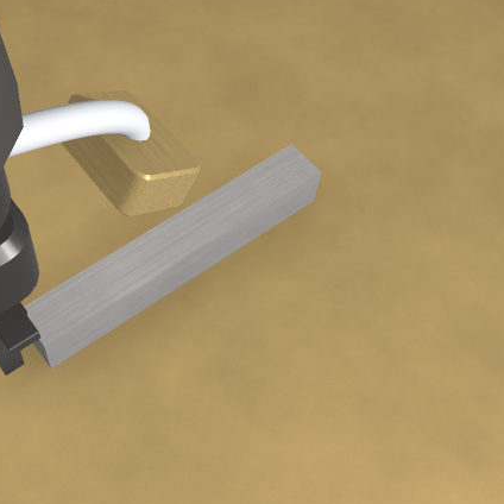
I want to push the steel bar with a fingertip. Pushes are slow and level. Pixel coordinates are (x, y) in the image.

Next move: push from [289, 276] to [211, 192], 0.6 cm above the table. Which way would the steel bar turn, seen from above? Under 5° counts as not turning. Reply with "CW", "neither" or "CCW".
CCW
